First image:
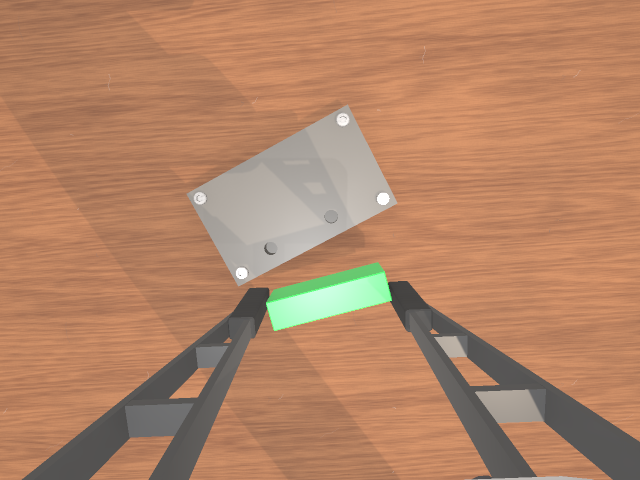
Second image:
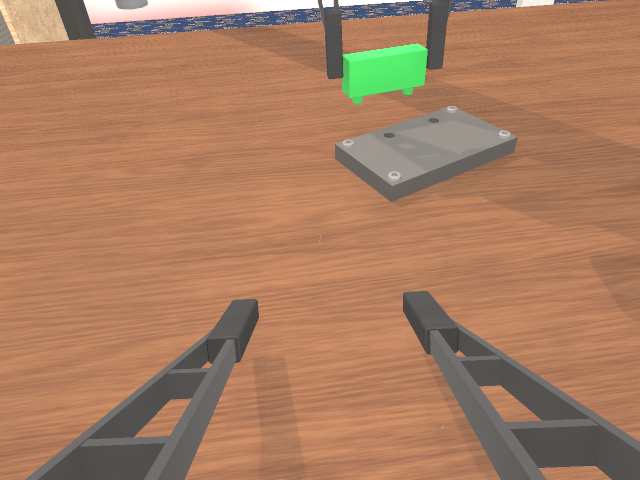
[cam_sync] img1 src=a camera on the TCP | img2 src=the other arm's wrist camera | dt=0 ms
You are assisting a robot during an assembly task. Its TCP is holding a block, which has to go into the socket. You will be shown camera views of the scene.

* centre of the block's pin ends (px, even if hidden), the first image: (329, 285)
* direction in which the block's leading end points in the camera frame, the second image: [0.04, 0.77, 0.64]
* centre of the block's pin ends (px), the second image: (382, 98)
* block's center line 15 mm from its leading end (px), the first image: (328, 293)
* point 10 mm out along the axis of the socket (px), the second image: (413, 112)
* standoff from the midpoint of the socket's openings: 9 mm
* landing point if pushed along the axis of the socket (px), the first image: (329, 281)
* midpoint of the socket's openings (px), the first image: (300, 232)
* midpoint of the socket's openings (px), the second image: (412, 127)
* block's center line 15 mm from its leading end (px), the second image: (384, 74)
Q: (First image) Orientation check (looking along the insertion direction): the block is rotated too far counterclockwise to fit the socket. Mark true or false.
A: False
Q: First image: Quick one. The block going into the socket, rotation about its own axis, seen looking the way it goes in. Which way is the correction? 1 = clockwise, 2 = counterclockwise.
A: 2
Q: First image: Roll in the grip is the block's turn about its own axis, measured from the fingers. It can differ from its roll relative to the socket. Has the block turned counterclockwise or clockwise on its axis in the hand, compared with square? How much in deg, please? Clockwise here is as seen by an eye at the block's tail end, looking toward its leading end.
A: 13 deg counterclockwise
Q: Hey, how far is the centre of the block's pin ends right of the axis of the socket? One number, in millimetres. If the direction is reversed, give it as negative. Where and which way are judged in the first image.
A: 14
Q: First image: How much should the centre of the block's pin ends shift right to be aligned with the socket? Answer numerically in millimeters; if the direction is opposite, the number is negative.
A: -14
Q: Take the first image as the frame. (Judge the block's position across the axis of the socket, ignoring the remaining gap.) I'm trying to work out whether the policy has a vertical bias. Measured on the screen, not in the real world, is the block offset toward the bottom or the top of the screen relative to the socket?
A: Bottom
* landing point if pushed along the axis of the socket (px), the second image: (382, 111)
